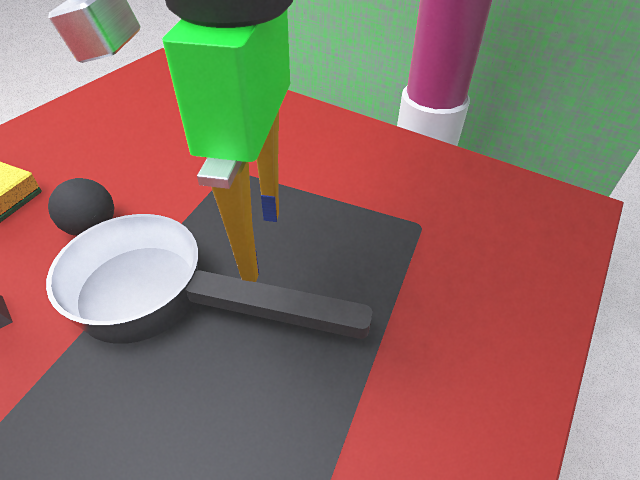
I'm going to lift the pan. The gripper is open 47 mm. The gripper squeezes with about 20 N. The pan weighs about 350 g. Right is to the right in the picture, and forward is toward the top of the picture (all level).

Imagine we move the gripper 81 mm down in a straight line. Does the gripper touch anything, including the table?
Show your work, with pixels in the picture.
Path of the gripper's tip: (261, 245) to (270, 314)
Height above the table: 97 mm to 16 mm
Nothing is in the way.
Answer: No.
